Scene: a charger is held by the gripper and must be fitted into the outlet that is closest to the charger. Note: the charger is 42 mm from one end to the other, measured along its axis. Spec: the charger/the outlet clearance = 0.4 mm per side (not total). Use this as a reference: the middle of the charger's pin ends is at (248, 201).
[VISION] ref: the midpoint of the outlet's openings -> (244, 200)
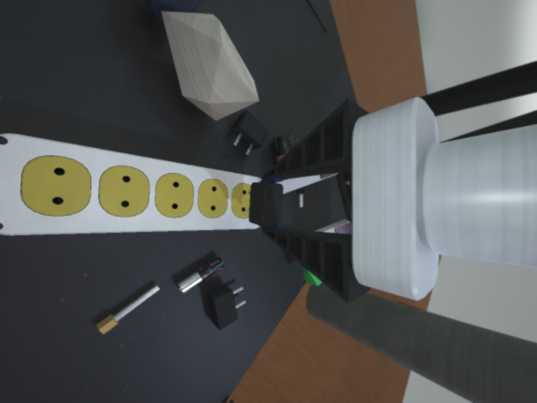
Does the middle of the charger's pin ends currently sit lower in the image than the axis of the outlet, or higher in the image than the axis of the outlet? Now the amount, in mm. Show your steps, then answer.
Tip at (248, 201), outlet at (244, 200)
Gap along the axis ≈ 10.6 mm
Pushed straight in, it lands at (243, 201)
Its miss has a component of 0.6 px toward the bottom of the picture
Scale that way ≈ 0.91 px/mm
Offset = 0.6 / 0.91 = 0.7 mm
Final answer: Lower, 0.7 mm
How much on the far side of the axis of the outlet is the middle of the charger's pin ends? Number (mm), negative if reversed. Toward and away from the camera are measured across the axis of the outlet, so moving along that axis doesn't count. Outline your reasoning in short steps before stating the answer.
Tip at (248, 201), outlet at (244, 200)
Gap along the axis ≈ 10.6 mm
Pushed straight in, it lands at (243, 201)
Its miss has a component of 0.5 px to the near side
Scale that way ≈ 0.77 px/mm
Offset = 0.5 / 0.77 = 0.6 mm
Final answer: -0.6
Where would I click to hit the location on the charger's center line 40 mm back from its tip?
(272, 204)
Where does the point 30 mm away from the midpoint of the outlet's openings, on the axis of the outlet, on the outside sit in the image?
(260, 200)
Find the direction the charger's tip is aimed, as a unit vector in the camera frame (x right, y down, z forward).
[-0.62, -0.11, 0.78]
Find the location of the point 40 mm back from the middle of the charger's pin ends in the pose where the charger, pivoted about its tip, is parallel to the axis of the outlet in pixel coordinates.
(273, 201)
